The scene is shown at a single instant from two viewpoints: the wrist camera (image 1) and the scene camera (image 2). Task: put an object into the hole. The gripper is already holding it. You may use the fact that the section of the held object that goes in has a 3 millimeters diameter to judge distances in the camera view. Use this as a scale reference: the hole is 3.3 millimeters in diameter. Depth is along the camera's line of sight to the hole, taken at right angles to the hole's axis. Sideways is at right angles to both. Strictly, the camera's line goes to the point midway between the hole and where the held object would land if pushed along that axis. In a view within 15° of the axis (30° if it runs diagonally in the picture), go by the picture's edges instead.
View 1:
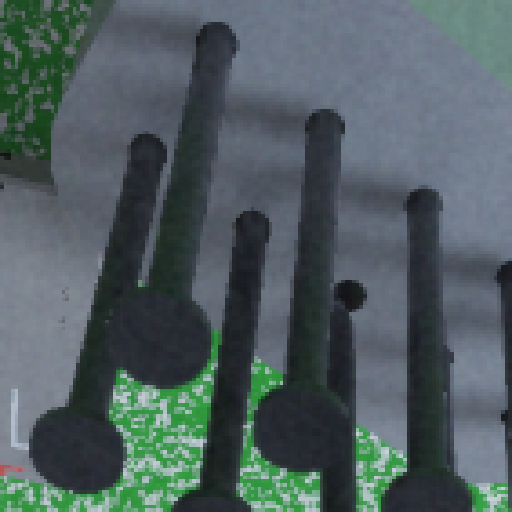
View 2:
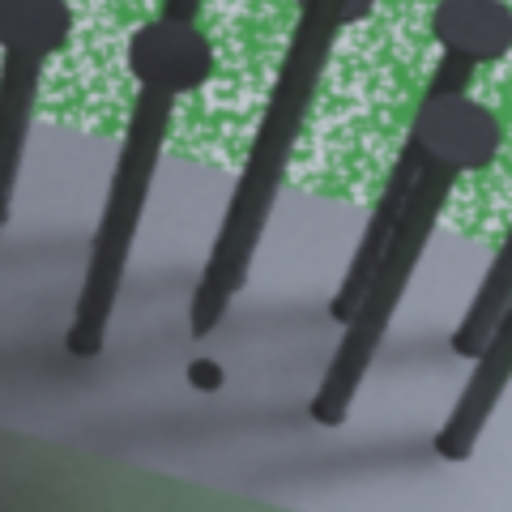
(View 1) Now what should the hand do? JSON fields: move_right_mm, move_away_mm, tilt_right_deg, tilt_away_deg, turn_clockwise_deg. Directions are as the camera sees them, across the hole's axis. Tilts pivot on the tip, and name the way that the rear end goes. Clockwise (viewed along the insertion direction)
{"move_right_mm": 1.0, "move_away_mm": 1.7, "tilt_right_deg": -2, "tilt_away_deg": 1, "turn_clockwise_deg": 0}
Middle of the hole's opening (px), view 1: (348, 295)
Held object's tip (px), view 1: (337, 300)
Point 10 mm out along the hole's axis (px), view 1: (345, 360)
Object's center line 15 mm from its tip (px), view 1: (338, 399)
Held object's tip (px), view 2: (195, 340)
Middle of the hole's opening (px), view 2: (205, 375)
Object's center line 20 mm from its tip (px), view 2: (249, 199)
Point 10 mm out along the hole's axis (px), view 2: (229, 312)
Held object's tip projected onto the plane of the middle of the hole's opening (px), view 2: (187, 361)
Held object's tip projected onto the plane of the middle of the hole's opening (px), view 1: (339, 278)
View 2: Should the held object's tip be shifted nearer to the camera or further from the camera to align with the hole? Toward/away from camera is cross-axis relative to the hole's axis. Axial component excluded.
Nearer
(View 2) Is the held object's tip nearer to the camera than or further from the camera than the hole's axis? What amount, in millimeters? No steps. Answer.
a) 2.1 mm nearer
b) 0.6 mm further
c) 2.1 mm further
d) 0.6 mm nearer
b
